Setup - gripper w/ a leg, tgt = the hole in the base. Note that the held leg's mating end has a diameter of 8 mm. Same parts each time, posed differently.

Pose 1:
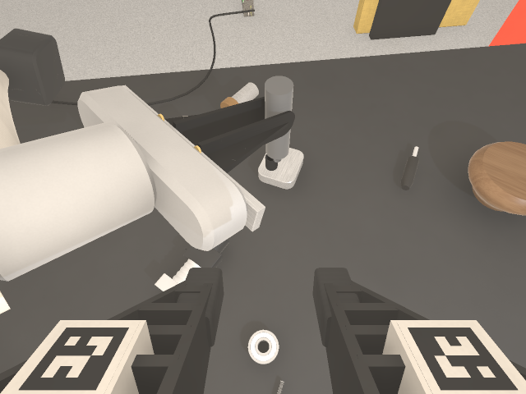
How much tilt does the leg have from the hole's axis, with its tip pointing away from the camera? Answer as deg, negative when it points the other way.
0
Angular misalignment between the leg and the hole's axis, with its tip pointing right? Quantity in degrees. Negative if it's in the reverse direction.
0
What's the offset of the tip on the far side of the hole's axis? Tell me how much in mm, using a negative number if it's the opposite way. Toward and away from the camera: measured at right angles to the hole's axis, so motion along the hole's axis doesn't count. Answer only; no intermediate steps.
-3
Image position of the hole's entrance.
(271, 157)

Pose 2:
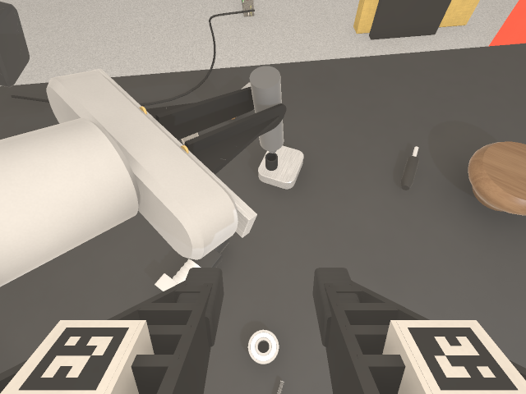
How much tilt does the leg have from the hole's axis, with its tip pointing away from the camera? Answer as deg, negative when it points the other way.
+5
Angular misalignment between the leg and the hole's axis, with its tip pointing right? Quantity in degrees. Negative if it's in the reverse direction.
+4
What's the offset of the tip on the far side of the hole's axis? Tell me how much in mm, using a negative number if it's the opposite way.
-1
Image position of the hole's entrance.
(271, 157)

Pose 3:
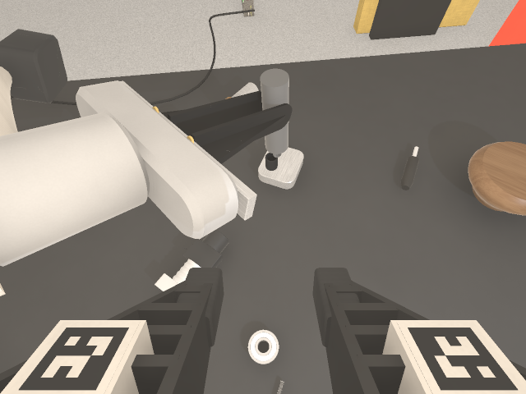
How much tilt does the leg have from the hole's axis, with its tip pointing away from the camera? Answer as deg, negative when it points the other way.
-1
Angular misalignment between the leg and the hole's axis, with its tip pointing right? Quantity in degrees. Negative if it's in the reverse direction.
+2
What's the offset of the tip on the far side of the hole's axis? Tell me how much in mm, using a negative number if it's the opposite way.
+1
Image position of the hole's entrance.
(271, 157)

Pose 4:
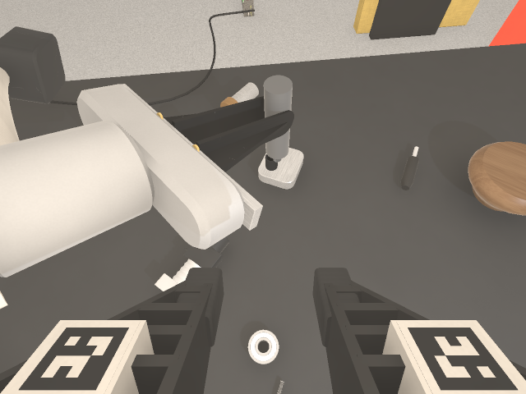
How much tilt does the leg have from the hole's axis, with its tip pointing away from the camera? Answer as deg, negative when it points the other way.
0
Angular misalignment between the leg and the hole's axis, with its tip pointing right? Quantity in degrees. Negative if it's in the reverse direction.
0
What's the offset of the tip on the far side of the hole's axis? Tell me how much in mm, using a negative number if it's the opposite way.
-3
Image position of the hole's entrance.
(271, 157)

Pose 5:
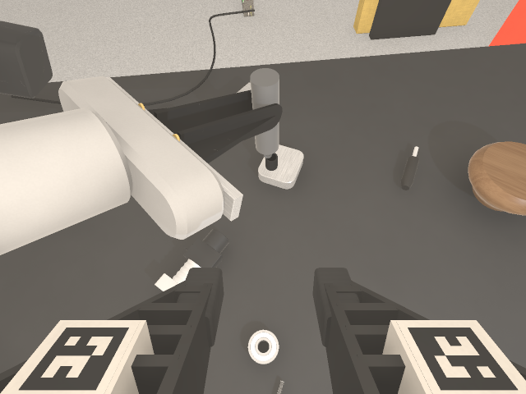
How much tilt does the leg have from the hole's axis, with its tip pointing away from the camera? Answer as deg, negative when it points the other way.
-1
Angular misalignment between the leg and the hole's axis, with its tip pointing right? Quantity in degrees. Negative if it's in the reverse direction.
+1
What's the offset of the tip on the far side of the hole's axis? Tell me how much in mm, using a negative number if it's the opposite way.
-1
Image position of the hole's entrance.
(271, 157)

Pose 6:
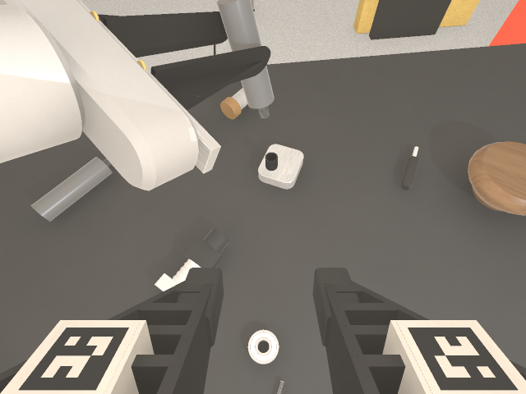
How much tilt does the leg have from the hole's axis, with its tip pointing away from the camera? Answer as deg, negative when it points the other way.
-12
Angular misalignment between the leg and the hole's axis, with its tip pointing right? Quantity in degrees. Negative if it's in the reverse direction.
+12
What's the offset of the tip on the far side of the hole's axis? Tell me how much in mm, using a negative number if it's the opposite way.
+3
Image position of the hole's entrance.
(271, 157)

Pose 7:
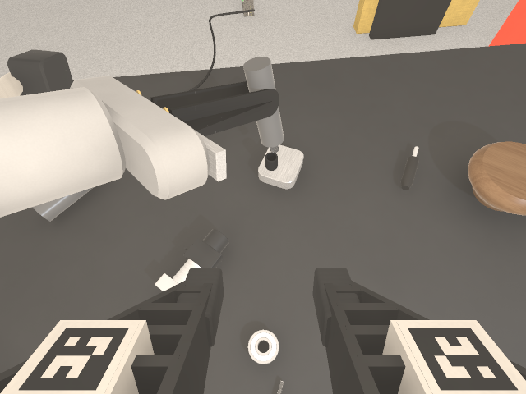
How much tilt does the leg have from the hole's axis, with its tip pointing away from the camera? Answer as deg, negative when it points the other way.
-9
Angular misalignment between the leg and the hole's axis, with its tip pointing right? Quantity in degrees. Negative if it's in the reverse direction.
+9
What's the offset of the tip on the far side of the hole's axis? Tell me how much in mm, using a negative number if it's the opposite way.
+3
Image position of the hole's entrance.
(271, 157)

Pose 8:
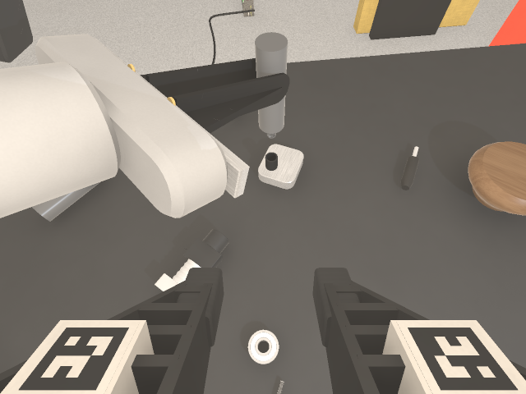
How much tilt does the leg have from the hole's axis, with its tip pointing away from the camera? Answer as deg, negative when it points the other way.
0
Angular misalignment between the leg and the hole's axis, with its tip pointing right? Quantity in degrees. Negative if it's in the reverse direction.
0
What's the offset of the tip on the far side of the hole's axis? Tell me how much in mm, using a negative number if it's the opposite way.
0
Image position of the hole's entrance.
(271, 157)
